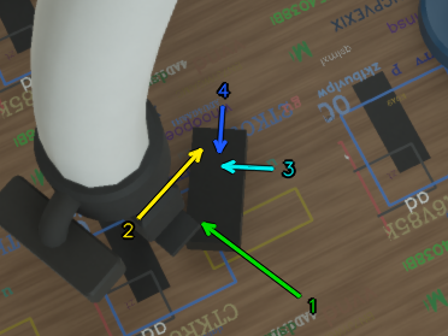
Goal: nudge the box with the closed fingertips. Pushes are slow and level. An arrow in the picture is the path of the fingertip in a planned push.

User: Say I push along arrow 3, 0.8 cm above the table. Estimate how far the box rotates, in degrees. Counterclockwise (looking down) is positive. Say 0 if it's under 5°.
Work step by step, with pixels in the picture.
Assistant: The push goes from (272, 168) to (223, 166).
In the picture, it goes mostly left.
The center of mass is at (216, 189).
The push's line passes above the center of mass.
Pushing left, above the center of mass, turns it counterclockwise.
Answer: 33
